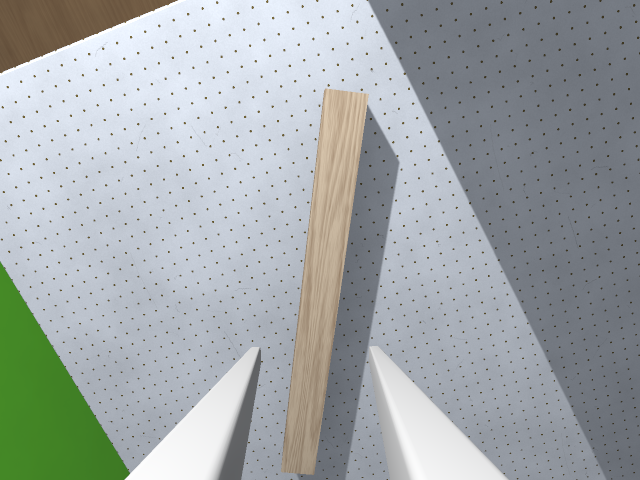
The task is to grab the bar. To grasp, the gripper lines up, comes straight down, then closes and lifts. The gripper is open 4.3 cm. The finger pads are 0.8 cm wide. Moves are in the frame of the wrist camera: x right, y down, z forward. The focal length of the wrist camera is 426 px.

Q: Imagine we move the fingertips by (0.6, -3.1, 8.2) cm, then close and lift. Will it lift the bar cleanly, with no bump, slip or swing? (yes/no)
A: no
